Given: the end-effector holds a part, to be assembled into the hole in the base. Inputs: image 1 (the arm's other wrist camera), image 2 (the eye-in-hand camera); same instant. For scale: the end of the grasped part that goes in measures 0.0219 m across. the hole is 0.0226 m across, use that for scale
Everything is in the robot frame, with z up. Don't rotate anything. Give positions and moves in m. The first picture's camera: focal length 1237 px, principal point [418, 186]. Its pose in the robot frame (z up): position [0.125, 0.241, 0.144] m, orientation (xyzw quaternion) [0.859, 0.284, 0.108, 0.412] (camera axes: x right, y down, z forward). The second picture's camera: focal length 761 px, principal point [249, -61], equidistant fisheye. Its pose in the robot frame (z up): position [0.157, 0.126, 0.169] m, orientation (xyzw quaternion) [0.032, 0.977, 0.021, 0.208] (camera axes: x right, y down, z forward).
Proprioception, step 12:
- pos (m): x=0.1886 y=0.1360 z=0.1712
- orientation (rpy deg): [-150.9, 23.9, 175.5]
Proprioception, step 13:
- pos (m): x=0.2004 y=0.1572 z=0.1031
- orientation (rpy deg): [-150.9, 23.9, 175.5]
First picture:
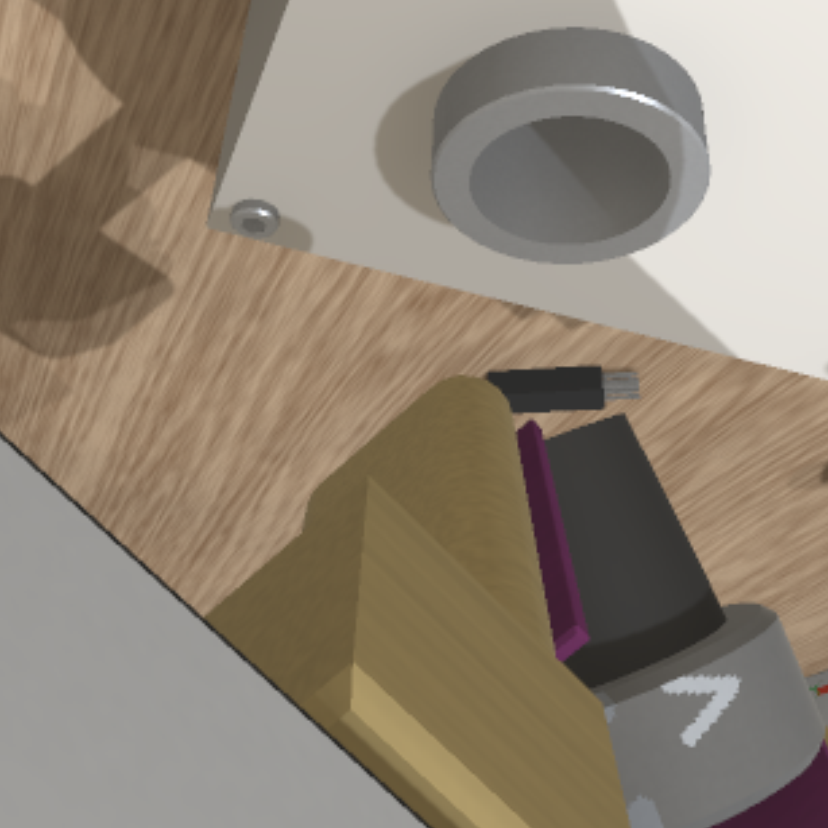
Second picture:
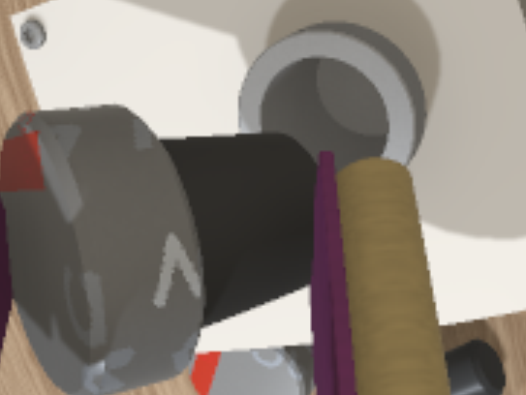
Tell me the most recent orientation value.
[-150.9, 23.9, 175.5]

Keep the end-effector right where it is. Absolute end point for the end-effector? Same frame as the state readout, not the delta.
x=0.2004 y=0.1572 z=0.1031

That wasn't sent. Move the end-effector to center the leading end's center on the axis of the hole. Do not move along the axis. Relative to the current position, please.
x=0.0071 y=-0.0005 z=0.0000

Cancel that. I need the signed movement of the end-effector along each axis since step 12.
x=0.0118 y=0.0212 z=-0.0681
